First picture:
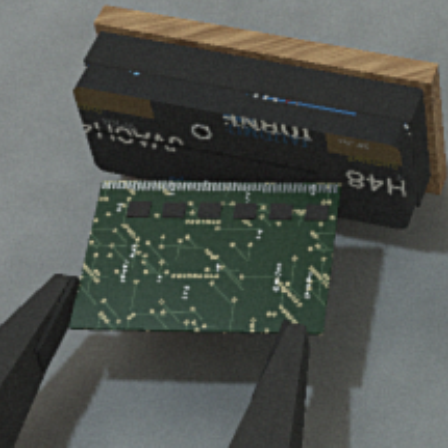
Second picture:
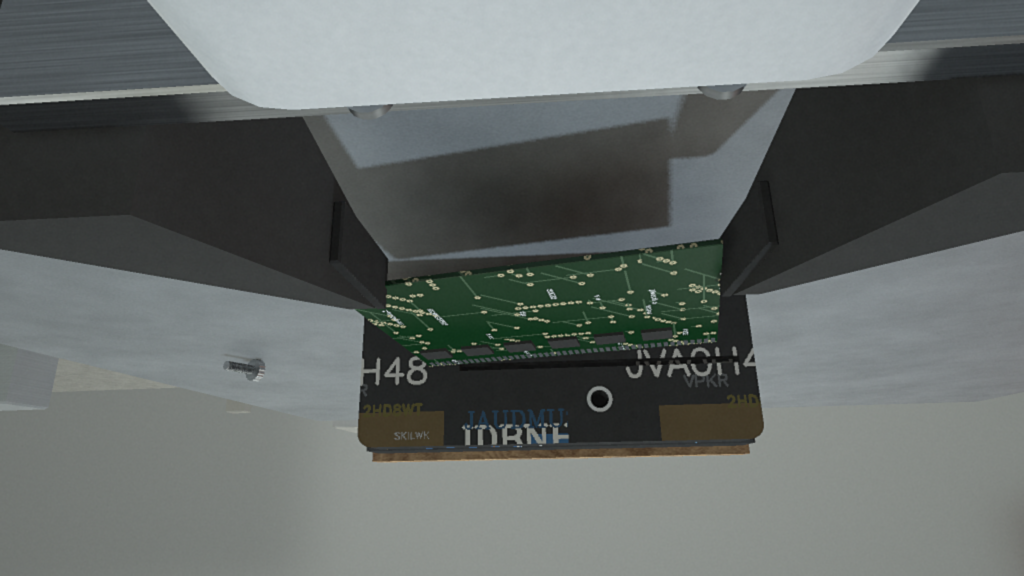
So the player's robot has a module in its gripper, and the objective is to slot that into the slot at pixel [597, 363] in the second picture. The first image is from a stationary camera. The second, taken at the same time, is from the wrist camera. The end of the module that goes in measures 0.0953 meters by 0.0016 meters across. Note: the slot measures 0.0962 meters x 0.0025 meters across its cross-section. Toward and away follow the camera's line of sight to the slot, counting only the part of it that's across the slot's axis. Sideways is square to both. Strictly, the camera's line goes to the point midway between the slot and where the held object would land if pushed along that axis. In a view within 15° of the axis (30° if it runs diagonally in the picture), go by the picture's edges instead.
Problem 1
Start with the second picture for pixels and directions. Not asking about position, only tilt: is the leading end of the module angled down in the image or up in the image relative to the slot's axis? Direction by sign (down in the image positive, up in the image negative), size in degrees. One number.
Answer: 6.9

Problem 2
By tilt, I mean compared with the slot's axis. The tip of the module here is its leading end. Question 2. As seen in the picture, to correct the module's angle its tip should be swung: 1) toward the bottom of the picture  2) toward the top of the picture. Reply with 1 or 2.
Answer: 2

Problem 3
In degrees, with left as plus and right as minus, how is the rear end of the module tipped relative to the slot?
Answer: +11.8°

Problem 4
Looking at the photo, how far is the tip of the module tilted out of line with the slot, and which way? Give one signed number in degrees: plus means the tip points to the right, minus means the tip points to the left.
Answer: 11.8°

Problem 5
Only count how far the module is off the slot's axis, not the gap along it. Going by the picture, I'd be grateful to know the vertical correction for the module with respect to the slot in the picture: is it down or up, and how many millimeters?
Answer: Down, 1.2 mm

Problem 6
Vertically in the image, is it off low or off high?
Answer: High

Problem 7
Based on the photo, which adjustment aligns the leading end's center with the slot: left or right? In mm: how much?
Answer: Right, 11.3 mm
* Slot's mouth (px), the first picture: (205, 151)
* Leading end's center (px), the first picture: (221, 182)
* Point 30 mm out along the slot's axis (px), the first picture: (177, 210)
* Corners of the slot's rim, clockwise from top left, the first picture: (98, 129), (315, 170), (316, 174), (99, 133)
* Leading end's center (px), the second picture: (564, 352)
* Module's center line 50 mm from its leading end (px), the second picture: (526, 291)
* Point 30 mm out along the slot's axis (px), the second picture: (603, 344)
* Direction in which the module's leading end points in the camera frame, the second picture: [0.27, 0.41, 0.87]
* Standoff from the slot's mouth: 12.5 mm
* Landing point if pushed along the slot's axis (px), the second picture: (564, 360)
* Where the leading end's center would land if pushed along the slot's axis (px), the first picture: (232, 158)

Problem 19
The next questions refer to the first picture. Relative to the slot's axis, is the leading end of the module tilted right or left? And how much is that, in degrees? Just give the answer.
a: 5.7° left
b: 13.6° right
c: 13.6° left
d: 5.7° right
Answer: c

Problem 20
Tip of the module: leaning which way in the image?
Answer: Left
